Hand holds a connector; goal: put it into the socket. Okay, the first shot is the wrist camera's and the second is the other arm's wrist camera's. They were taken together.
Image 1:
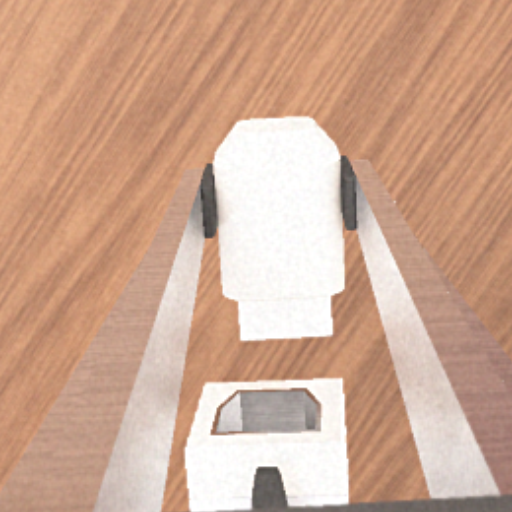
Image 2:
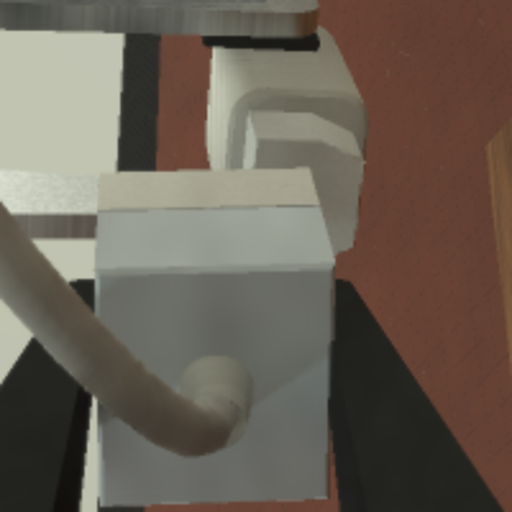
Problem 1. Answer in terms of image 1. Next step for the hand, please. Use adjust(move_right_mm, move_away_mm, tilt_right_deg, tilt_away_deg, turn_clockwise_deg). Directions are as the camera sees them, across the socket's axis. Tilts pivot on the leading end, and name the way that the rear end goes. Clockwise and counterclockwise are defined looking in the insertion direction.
adjust(-4.7, -13.4, -1, 2, 4)
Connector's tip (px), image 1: (285, 322)
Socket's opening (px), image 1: (268, 410)
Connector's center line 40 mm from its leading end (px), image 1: (275, 134)
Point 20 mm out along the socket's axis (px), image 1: (260, 313)
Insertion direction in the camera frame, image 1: [0.07, 0.98, 0.19]
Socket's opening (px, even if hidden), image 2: (205, 276)
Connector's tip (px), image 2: (304, 203)
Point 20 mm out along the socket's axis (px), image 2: (198, 202)
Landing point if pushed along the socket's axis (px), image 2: (316, 248)
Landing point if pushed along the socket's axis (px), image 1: (289, 377)

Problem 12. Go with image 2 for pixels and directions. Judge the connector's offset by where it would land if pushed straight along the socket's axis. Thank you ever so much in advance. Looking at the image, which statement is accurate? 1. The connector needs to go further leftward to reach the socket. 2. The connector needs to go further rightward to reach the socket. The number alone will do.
1

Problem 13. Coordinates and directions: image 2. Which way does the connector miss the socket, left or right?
right

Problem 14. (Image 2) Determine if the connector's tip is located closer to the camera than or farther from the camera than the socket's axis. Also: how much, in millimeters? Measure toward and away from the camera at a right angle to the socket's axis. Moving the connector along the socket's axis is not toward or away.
Closer, 1.1 mm
